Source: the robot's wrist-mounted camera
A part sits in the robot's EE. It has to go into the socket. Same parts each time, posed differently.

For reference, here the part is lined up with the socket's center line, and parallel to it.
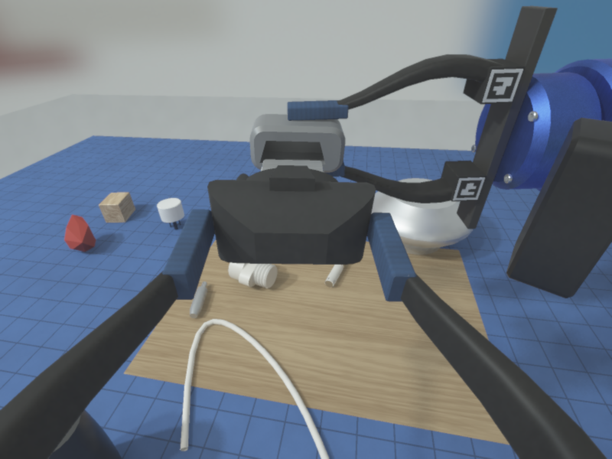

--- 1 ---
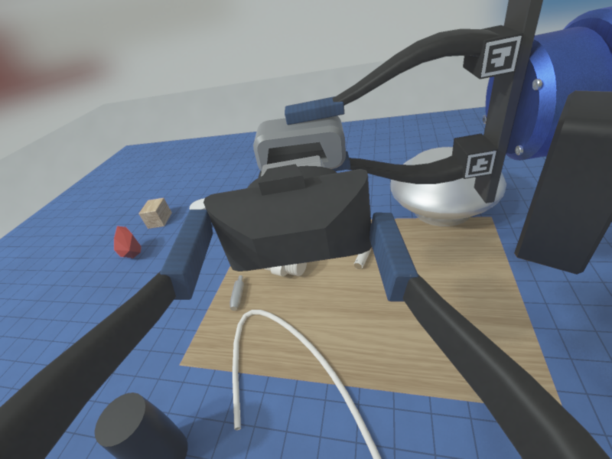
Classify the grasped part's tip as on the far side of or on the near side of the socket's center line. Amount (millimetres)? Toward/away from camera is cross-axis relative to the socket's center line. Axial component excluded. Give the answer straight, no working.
5.9 mm to the near side

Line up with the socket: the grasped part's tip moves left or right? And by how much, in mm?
1.0 mm right

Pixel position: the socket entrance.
(295, 155)

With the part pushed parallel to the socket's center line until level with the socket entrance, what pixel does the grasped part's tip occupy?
(294, 145)

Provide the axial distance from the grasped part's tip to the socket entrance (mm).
25.8

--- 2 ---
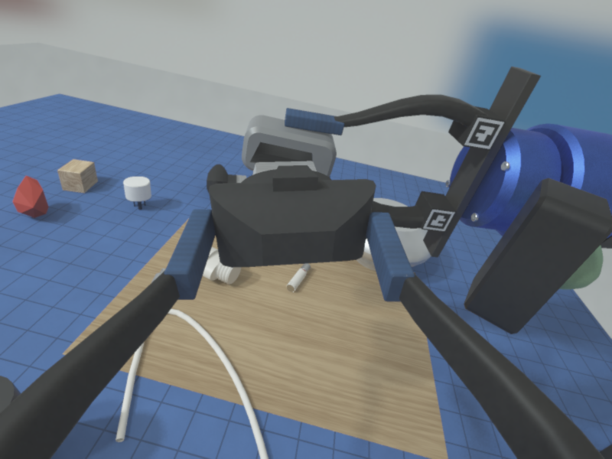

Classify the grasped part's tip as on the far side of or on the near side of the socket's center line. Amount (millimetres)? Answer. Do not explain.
2.8 mm to the near side

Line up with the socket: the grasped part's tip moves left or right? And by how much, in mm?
0.6 mm left

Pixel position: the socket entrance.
(284, 158)

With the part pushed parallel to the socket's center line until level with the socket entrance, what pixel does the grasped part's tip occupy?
(285, 153)

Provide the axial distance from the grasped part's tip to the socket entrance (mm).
21.5

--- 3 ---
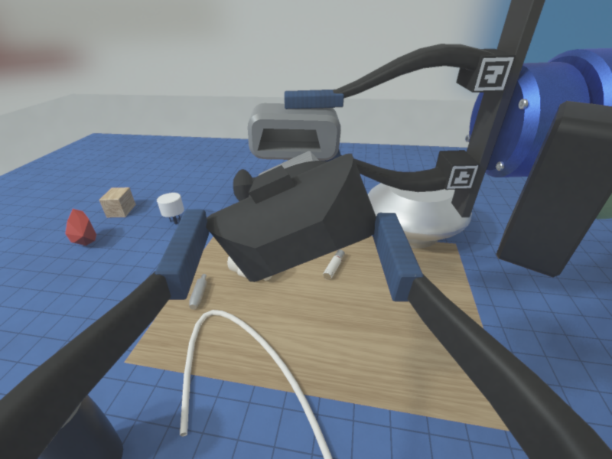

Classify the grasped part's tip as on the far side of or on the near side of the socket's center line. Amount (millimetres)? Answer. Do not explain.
4.2 mm to the far side

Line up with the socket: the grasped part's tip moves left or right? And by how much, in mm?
0.3 mm left

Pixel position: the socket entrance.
(289, 140)

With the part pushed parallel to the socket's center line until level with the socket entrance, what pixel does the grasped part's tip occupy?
(289, 147)

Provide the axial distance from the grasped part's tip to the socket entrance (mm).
28.5

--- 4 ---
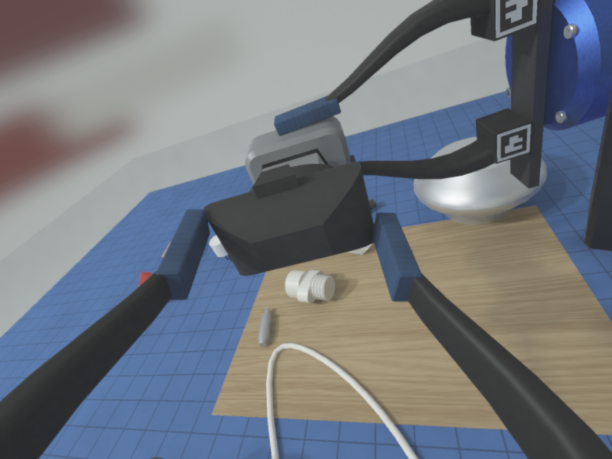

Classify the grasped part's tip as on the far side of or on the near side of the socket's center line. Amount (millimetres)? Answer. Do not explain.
0.1 mm to the near side

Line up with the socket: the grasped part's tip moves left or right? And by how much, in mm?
0.0 mm

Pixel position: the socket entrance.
(293, 168)

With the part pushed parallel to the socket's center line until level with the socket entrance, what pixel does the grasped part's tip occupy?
(293, 168)

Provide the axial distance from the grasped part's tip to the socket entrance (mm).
2.6

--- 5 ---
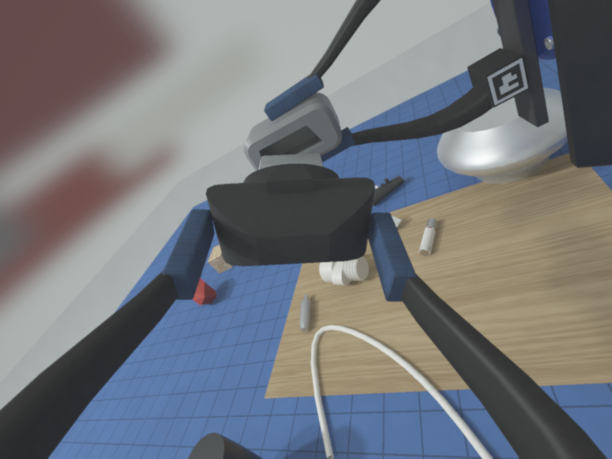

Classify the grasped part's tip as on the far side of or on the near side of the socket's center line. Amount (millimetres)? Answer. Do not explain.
0.5 mm to the far side

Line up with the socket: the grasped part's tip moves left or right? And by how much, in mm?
2.1 mm left

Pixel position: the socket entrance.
(288, 148)

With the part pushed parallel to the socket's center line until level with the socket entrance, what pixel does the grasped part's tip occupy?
(292, 150)

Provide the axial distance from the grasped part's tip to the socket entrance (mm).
16.9

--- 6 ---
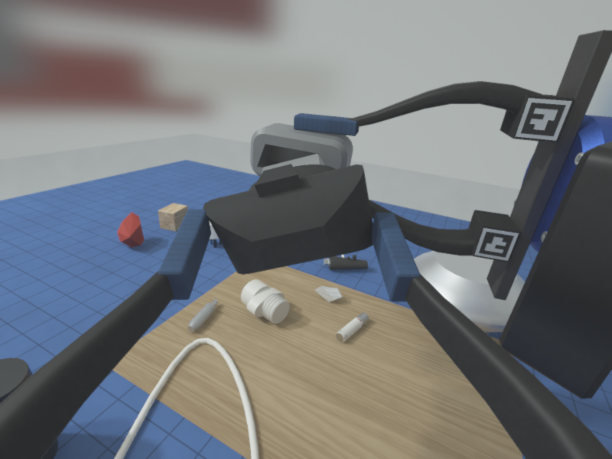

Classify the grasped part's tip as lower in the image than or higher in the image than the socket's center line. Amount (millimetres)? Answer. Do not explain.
2.3 mm lower

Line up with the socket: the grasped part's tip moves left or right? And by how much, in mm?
4.1 mm left

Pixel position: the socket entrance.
(290, 161)

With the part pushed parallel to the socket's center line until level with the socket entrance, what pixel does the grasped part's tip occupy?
(298, 166)

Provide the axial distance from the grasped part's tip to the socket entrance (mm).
7.9

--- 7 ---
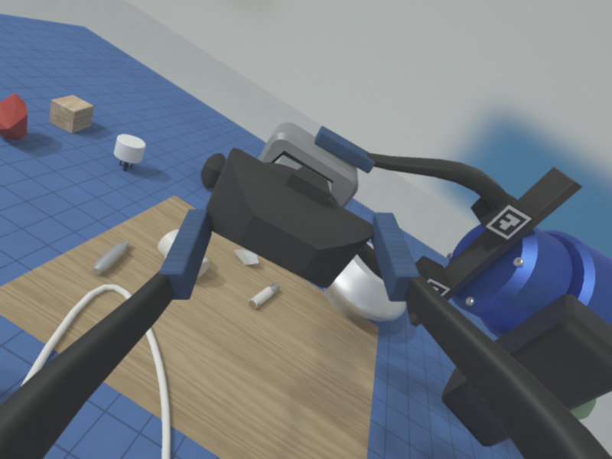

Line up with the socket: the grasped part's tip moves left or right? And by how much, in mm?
0.2 mm left

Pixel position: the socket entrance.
(302, 176)

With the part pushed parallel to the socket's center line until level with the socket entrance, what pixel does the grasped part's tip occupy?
(302, 176)

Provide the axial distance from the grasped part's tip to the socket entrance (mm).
1.9
